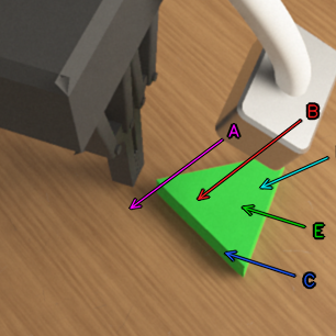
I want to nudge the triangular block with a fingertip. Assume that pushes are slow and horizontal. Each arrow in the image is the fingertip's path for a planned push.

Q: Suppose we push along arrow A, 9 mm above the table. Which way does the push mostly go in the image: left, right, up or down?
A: left

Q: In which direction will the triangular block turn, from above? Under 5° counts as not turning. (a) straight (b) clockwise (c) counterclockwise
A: c
